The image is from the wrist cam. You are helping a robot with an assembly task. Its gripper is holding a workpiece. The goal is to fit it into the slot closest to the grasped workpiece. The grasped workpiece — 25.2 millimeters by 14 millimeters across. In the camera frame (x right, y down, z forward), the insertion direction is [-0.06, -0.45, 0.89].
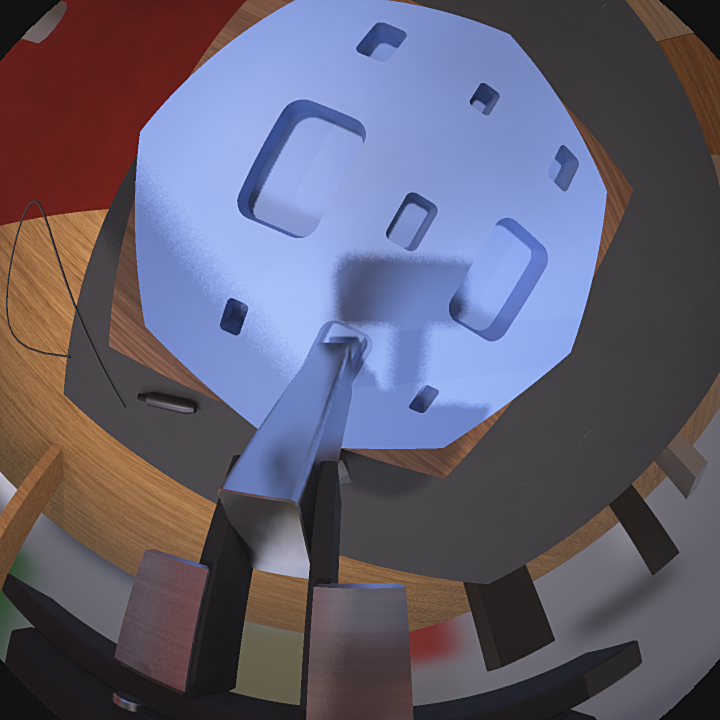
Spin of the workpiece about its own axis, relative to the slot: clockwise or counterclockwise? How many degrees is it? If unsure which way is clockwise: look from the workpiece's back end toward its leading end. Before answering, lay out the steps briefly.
Across its leading end, its midline runs from [318, 370] to [351, 371]
Matched to the slot, that would run from [320, 363] to [349, 379]
So it's rolled about 28° counterclockwise
Final answer: Counterclockwise, 28°
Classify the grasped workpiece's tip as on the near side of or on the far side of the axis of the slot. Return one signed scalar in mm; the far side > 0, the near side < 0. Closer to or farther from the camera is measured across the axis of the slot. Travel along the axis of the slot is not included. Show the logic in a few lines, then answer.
Leading end at [334, 371], slot at [334, 361]
Gap along the axis ≈ 7.3 mm
Pushed straight in, it lands at [335, 363]
Its miss has a component of 1.9 px to the far side
Scale that way ≈ 2.02 px/mm
Offset = 1.9 / 2.02 = 0.9 mm
Final answer: 0.9
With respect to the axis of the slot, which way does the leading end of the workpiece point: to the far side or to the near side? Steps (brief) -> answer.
Leading end at [334, 371]
50 mm back along its center line: [308, 440]
If it were straight, that would be at [333, 459]
The difference has a component of 16.1 px to the near side
At about 2.59 px/mm, that's 16.1 / 2.59 = 6.2 mm
Its back end leans asin(6.2 / 50) = 7° that way, so its leading end points to the far side
Final answer: Far side
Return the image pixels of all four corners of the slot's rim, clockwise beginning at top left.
[329, 321], [371, 341], [339, 396], [300, 380]
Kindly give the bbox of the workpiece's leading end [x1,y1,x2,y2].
[317, 342, 351, 398]
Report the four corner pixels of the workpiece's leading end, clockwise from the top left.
[317, 342], [351, 342], [351, 398], [320, 397]
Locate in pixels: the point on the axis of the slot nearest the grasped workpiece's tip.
[334, 369]
